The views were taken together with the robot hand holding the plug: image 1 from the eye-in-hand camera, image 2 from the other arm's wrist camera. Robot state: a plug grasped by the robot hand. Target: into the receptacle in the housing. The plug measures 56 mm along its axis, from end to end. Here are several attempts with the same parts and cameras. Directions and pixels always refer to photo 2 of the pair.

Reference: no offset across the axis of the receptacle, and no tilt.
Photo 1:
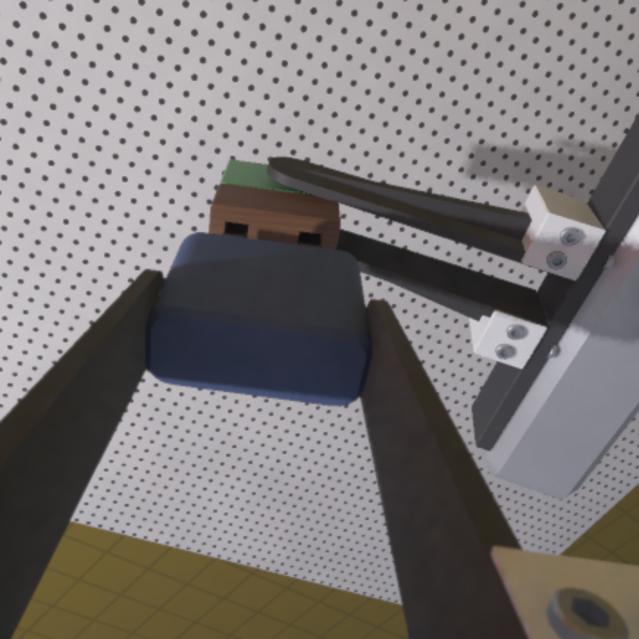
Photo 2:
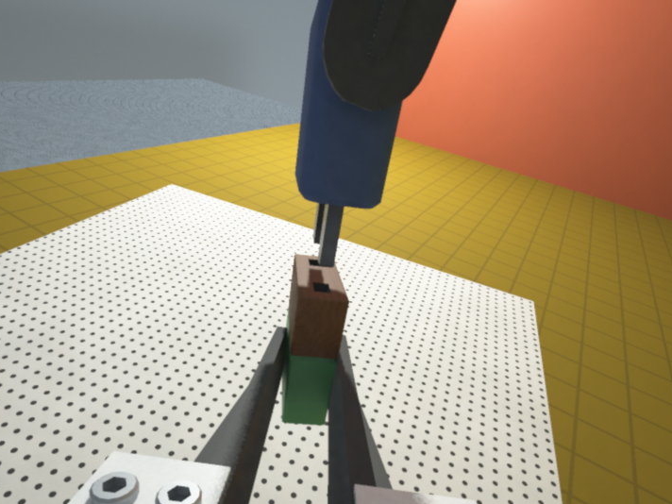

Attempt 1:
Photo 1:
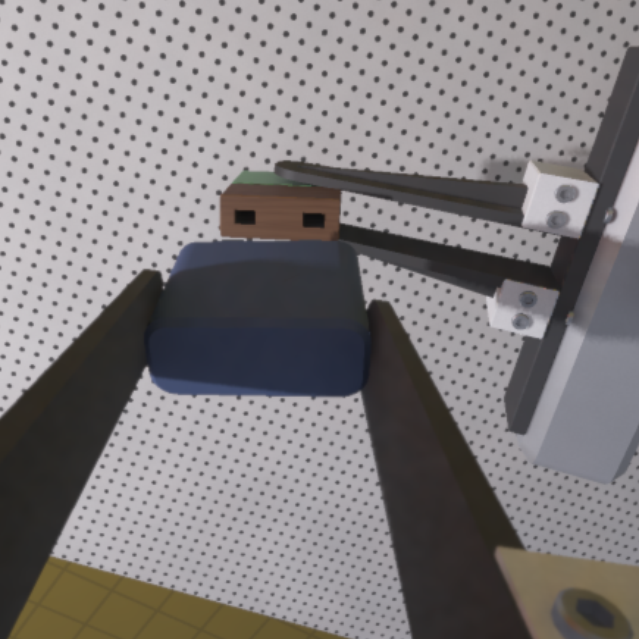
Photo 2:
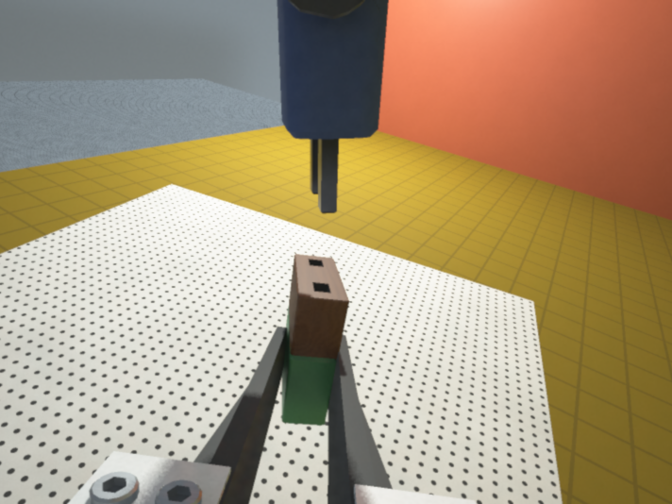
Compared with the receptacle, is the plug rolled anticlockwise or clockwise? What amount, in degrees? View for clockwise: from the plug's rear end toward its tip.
2.2° anticlockwise
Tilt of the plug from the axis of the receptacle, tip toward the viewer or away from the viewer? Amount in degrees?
4.2° away
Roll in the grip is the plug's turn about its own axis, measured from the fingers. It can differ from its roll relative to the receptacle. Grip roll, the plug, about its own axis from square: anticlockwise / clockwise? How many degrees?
8.7° anticlockwise
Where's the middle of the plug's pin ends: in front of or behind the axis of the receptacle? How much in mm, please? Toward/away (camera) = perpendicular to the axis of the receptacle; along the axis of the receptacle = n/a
0 mm
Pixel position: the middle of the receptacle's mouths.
[318, 274]
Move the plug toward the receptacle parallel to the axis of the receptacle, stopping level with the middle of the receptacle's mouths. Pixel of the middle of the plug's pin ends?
[311, 273]

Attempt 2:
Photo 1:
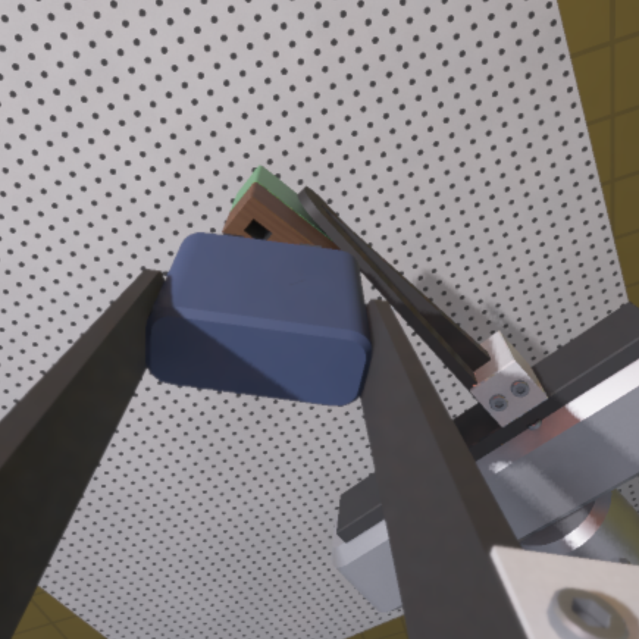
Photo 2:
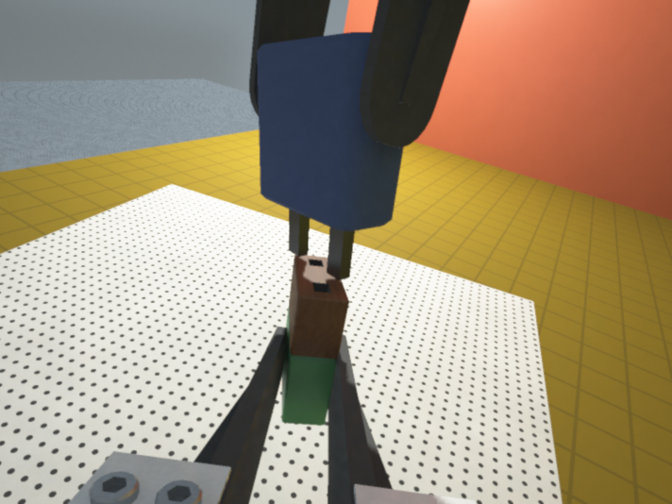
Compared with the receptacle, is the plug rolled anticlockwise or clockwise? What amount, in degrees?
31.3° anticlockwise
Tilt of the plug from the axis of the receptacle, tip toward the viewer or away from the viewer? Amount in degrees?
3.8° away
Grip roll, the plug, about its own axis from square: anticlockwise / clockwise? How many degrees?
0.0°
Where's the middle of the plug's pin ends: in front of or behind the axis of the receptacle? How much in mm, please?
6 mm behind
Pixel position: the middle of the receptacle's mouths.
[318, 274]
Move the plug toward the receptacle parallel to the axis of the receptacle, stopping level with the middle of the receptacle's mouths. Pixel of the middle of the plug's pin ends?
[316, 267]

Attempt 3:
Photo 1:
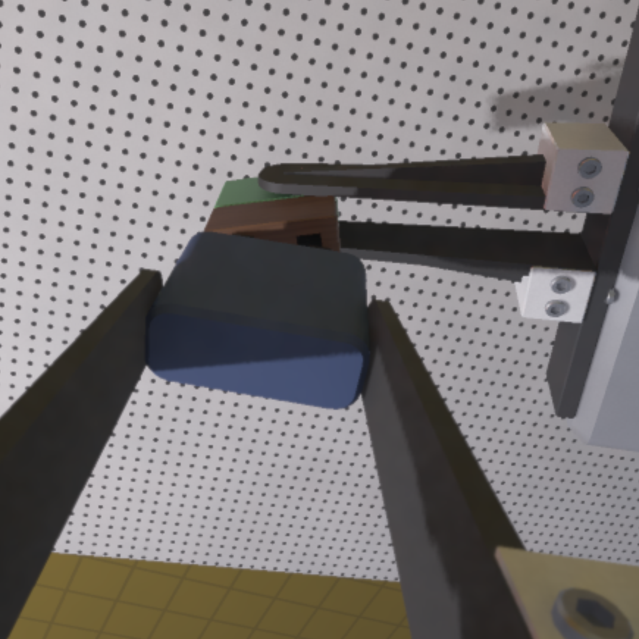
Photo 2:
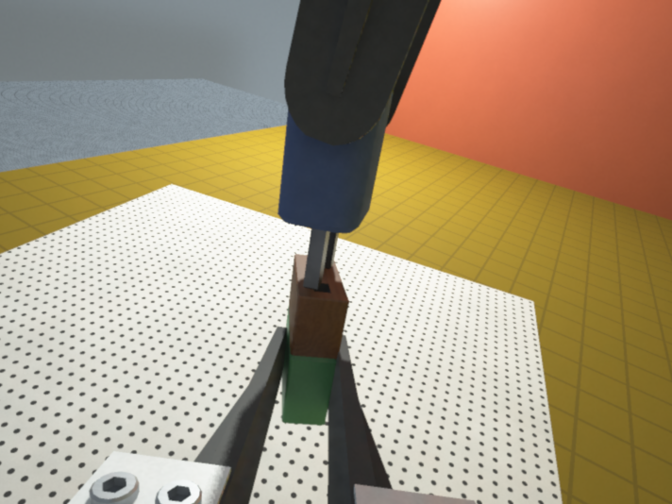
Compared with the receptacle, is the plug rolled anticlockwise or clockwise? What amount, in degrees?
16.0° clockwise
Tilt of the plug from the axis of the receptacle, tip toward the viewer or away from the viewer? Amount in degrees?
2.1° toward
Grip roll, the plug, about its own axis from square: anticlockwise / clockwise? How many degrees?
0.0°
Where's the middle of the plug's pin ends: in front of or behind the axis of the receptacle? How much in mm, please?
3 mm in front
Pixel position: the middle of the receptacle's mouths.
[318, 274]
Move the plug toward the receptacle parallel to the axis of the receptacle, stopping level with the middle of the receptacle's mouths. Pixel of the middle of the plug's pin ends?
[319, 277]

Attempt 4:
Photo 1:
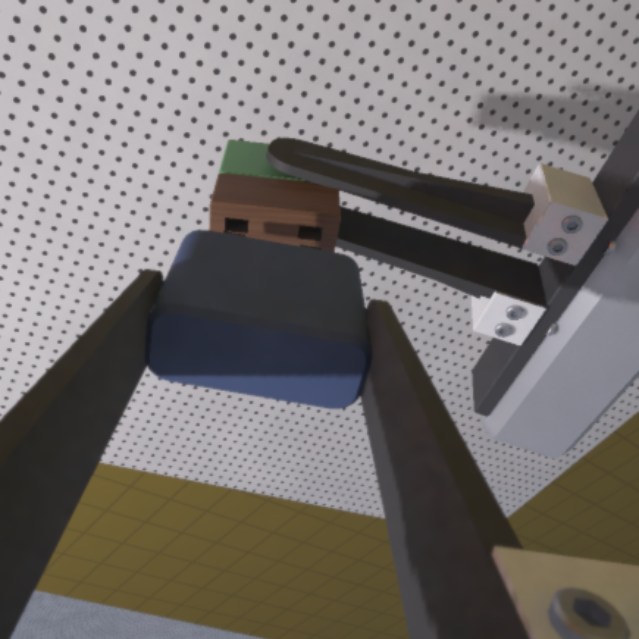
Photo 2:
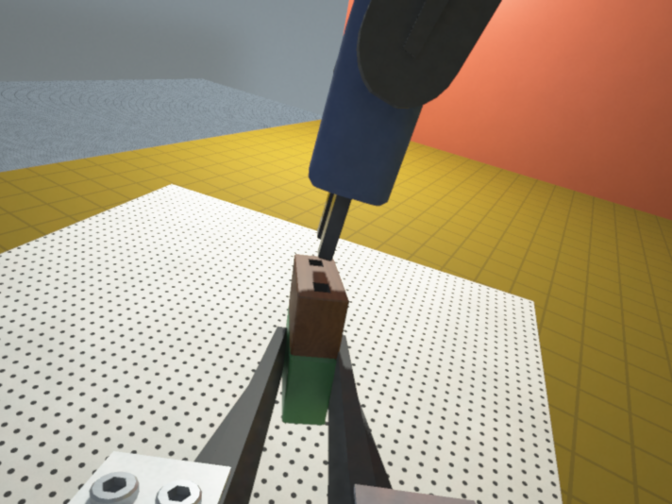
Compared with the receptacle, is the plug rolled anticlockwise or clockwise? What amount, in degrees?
3.9° clockwise
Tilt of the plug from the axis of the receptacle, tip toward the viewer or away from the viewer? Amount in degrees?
1.8° toward
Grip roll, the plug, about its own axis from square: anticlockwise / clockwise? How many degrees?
2.6° clockwise
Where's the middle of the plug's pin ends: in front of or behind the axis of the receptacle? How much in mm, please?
0 mm
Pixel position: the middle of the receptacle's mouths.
[318, 274]
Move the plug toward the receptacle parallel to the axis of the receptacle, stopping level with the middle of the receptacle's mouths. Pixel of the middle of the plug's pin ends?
[318, 274]

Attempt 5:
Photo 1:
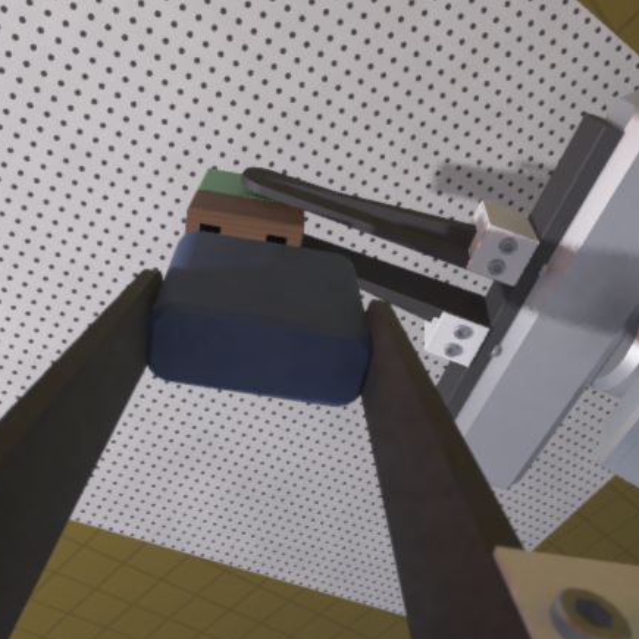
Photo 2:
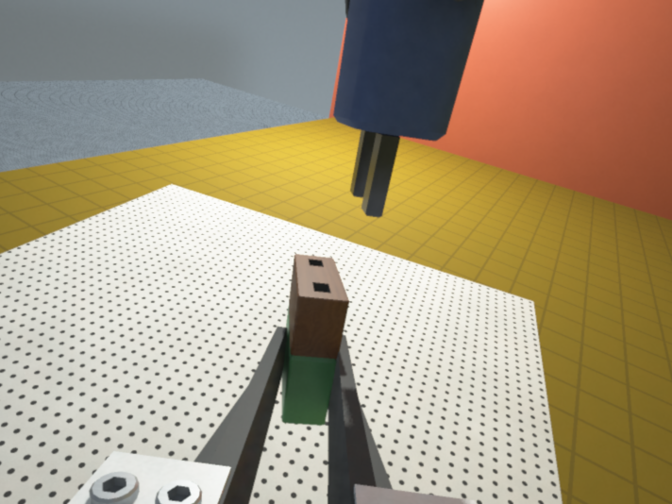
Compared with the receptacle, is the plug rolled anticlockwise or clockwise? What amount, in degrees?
1.0° clockwise
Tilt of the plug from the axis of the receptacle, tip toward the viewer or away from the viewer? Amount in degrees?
2.1° away
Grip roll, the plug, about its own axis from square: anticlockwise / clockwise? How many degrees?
2.9° clockwise
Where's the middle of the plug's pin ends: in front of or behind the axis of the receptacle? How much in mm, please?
6 mm in front
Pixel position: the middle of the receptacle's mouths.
[318, 274]
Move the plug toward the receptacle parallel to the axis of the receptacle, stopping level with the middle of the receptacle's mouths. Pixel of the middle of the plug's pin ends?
[347, 285]
